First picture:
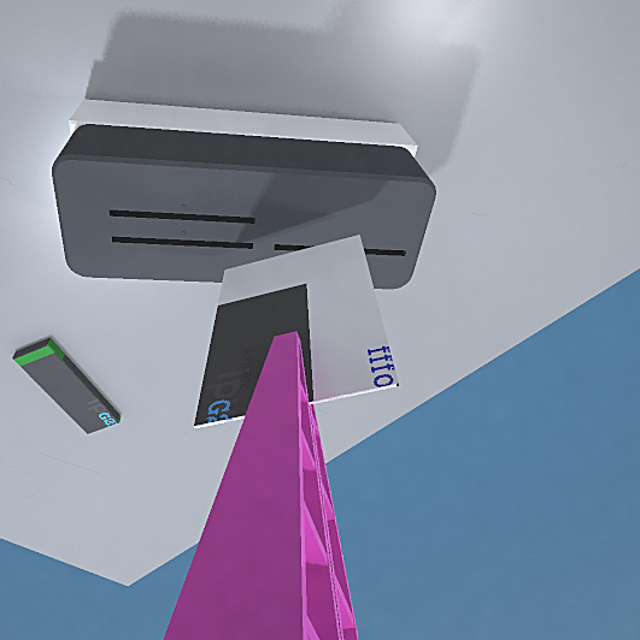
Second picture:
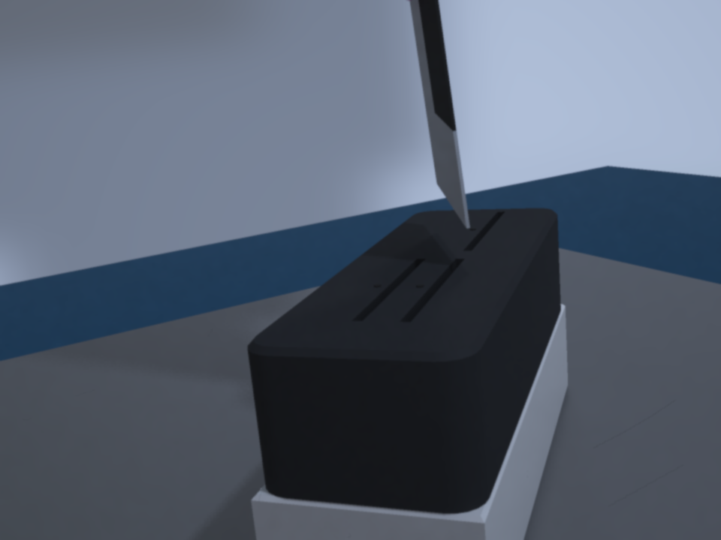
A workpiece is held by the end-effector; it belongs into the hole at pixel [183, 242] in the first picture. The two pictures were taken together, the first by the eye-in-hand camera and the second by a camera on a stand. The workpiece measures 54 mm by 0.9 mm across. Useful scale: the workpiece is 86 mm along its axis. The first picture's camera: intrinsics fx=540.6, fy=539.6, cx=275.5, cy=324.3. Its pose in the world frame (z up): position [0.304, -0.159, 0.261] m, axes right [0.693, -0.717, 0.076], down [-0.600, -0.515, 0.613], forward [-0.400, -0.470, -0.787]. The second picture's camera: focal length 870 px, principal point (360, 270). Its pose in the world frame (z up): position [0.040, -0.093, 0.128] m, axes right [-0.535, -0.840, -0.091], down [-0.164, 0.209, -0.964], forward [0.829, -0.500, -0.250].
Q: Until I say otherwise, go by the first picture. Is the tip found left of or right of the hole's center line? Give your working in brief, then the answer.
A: Tip at (291, 253), hole at (183, 242)
Gap along the axis ≈ 12.9 mm
Pushed straight in, it lands at (287, 237)
Its miss has a component of 104.5 px right
Scale that way ≈ 2.49 px/mm
Offset = 104.5 / 2.49 = 42.0 mm
Answer: right
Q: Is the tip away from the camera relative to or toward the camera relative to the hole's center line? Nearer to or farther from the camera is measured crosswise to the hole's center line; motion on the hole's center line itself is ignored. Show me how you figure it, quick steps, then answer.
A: The first picture: tip at (291, 253), hole at (183, 242)
The second picture: tip at (451, 204), hole at (435, 286)
Let g be the gap along the axis, d the offset away from the first picture's camera, and s the offset to the right in the first picture
s ≈ 42.0 mm
In the first picture it looks -1.8 mm out along the axis: 0.49 g + 0.85 d - 0.17 s = -1.8
In the second picture it looks 23.9 mm out along the axis: 0.96 g - 0.05 d + 0.27 s = 23.9
Solving: g = 13.0 mm, d = -1.2 mm
Answer: toward
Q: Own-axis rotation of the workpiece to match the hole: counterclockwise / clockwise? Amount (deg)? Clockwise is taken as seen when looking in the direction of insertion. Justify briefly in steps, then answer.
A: Across its tip, its midline runs from (228, 269) to (356, 236)
Matched to the hole, that would run from (224, 247) to (356, 259)
So it's rolled about 22° counterclockwise
Answer: clockwise, 22°
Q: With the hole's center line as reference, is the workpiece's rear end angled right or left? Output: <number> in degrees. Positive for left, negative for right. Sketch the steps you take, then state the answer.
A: Tip at (291, 253)
50 mm back along its center line: (292, 326)
If it were straight, that would be at (306, 334)
The difference has a component of 14.9 px left
At about 3.2 px/mm, that's 14.9 / 3.2 = 4.7 mm
Its rear end leans asin(4.7 / 50) = 5° that way, so its tip points right
Answer: 5
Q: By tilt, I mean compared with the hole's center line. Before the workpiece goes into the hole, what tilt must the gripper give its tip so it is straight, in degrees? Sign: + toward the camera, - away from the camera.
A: +3°
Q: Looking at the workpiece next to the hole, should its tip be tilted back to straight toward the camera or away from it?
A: Its tip should be tilted back toward the camera.
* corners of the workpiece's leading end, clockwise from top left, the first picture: (228, 268), (356, 235), (356, 237), (228, 270)
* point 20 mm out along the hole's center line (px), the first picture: (180, 269)
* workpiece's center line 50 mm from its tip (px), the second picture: (426, 31)
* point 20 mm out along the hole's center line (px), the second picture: (430, 209)
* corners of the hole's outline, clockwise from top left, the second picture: (455, 258), (465, 258), (410, 322), (399, 321)
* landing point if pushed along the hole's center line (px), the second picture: (454, 246)
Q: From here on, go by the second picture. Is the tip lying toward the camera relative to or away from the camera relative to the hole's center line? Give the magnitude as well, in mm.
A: away, 41.6 mm
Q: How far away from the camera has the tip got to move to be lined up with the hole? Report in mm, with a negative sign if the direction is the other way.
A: -41.6
